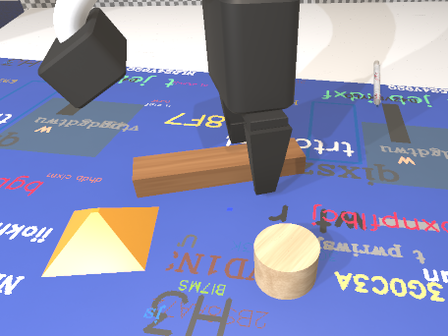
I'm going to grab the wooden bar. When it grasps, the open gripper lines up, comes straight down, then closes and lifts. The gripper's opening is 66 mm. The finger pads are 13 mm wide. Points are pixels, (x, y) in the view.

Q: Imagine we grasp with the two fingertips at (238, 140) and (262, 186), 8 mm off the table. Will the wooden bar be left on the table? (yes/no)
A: no
